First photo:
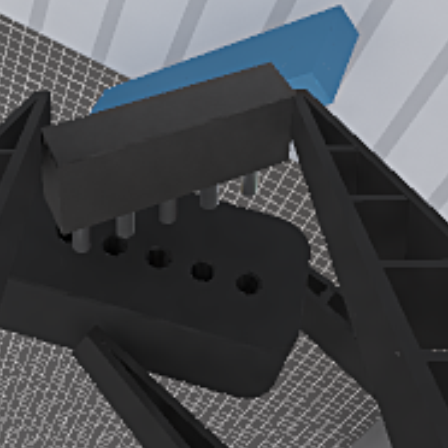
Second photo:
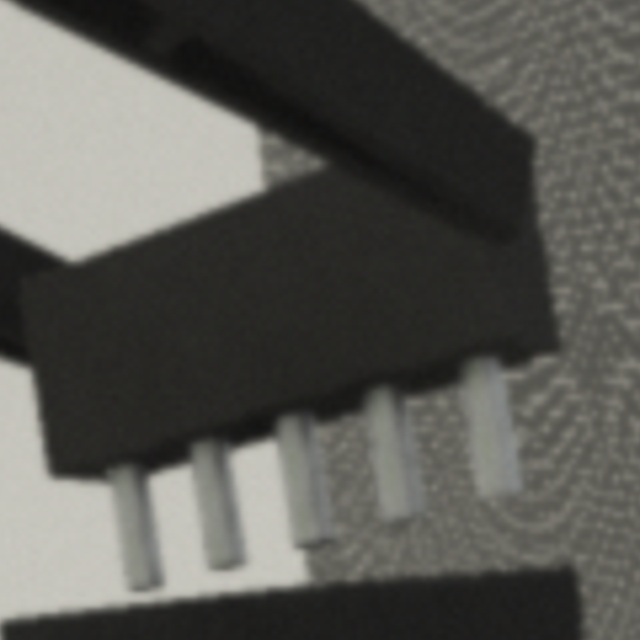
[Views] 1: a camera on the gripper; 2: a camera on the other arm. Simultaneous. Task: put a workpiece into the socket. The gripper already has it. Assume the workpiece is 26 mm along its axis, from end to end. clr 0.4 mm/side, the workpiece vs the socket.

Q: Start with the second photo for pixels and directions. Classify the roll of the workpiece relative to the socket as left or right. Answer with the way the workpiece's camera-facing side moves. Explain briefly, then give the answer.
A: Across its leading end, its midline runs from [131, 592] to [519, 490]
Matched to the socket, that would run from [240, 586] to [403, 492]
So it's rolled about 37° right
Answer: Right
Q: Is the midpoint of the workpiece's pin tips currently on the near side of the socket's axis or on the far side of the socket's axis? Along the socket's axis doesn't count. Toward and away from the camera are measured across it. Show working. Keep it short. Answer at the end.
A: The second photo: leading end at [314, 544], socket at [241, 598]
The first photo: leading end at [167, 216], socket at [158, 256]
Let g be the gap along the axis, d the offset away from the second photo's camera, and s the offset to the right in the second photo
s ≈ 5.8 mm
In the second photo it looks 3.4 mm out along the axis: 1.0 g + 0.02 d = 3.4
In the first photo it looks -0.4 mm across the axis (right is positive): -0.94 d + 0.35 s = -0.4
Solving: g = 3.3 mm, d = 2.6 mm
Answer: Far side
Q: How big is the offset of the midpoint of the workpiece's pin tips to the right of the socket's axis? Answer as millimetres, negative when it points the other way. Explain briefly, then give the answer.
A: Leading end at [314, 544], socket at [241, 598]
Gap along the axis ≈ 3.4 mm
Pushed straight in, it lands at [318, 588]
Its miss has a component of 78.1 px right
Scale that way ≈ 13.44 px/mm
Offset = 78.1 / 13.44 = 5.8 mm
Answer: 5.8
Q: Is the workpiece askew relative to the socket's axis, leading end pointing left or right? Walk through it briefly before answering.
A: Leading end at [314, 544]
20 mm back along its center line: [271, 284]
If it were straight, that would be at [284, 274]
The difference has a component of 13.5 px left
At about 13.38 px/mm, that's 13.5 / 13.38 = 1.0 mm
Its tail end leans asin(1.0 / 20) = 3° that way, so its leading end points right
Answer: Right
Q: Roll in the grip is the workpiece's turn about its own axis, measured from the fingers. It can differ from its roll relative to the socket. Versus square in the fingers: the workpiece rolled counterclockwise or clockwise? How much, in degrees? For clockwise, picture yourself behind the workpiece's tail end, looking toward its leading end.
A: Counterclockwise, 24 degrees
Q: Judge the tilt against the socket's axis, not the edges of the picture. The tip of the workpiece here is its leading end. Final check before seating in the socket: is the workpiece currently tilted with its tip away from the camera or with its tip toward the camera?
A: It is tilted with its tip 9° toward the camera.
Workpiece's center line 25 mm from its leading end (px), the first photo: [170, 112]
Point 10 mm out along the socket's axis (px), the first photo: [168, 221]
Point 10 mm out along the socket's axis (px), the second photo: [226, 462]
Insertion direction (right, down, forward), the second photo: [0.11, 0.99, 0.09]
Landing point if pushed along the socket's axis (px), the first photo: [164, 228]
